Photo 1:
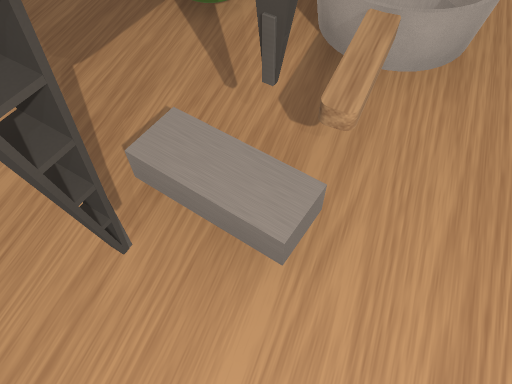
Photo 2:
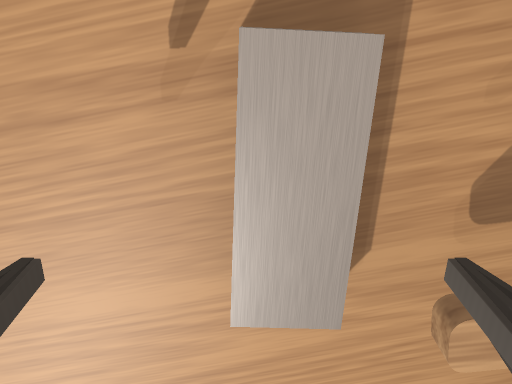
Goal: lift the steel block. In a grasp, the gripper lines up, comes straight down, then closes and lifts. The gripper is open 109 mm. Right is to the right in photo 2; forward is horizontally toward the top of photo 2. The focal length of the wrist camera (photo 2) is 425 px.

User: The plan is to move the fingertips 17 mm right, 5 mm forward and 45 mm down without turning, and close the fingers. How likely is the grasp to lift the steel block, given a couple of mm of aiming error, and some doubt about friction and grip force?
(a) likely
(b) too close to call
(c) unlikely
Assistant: a

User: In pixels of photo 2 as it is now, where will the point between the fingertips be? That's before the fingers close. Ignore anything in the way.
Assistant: [294, 190]

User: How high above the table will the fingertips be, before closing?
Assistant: 14 mm
